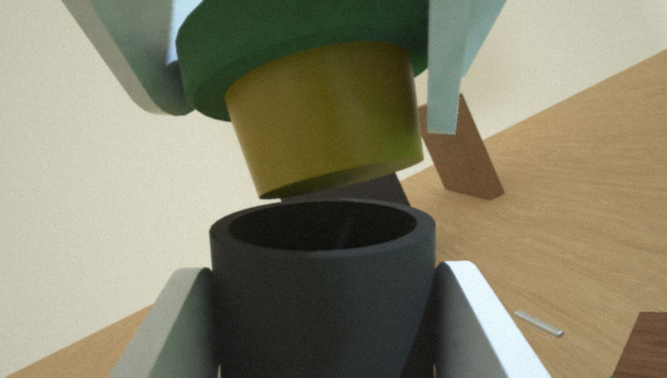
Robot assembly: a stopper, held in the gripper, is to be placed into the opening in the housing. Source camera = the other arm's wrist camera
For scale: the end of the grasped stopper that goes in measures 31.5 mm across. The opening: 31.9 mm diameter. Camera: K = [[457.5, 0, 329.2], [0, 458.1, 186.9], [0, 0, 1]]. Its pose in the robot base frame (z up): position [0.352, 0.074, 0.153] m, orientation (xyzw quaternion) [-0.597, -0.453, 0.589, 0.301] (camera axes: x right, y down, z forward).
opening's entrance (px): [322, 221]
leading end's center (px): [341, 180]
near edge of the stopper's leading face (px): [337, 170]
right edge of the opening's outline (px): [415, 218]
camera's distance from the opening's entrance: 7.9 cm
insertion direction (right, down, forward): [0.03, 0.98, 0.18]
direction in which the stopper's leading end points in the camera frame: [0.23, 0.97, -0.09]
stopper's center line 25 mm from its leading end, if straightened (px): [337, 24]
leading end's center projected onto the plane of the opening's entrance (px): [342, 220]
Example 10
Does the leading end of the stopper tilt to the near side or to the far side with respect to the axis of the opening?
near side
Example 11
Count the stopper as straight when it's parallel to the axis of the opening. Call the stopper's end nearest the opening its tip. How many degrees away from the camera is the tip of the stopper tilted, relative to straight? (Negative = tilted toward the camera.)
-16°
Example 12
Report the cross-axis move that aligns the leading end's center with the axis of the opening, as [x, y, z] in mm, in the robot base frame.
[0.4, -3.0, 1.4]
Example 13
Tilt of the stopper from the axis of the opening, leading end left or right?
right
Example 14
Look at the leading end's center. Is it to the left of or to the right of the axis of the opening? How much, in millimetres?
right, 3.4 mm
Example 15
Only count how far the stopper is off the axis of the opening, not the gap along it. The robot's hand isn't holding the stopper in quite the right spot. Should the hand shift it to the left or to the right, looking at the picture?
It should shift it to the left.
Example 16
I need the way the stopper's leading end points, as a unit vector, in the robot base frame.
[0.24, -0.18, -0.95]
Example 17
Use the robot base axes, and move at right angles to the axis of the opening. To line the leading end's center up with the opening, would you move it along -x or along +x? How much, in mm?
+x, 0.4 mm
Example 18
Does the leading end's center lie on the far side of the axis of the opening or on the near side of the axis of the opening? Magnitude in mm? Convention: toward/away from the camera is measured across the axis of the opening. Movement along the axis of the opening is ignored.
0.0 mm
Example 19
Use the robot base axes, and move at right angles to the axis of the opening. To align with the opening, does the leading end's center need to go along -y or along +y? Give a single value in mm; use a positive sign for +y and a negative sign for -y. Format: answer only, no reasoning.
-3.0
